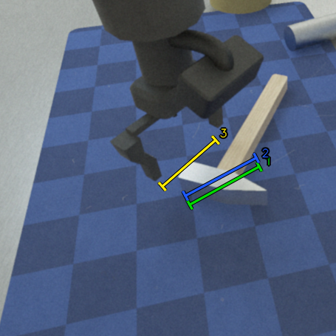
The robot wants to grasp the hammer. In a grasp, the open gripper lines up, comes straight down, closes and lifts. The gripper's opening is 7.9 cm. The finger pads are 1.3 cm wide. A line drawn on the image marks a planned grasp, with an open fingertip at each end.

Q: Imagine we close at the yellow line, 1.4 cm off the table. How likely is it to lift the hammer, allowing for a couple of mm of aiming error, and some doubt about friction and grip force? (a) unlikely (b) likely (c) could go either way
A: a
